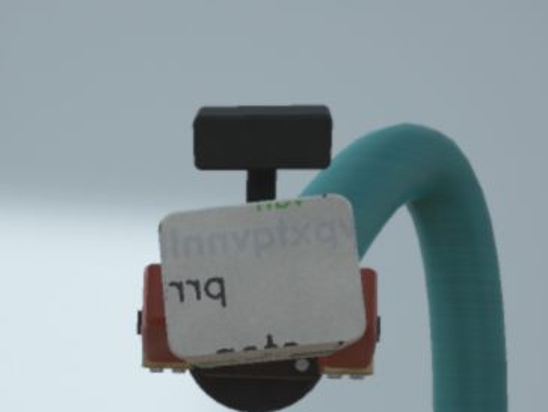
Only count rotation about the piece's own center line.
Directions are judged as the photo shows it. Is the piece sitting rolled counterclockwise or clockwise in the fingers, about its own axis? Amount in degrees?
counterclockwise, 7°
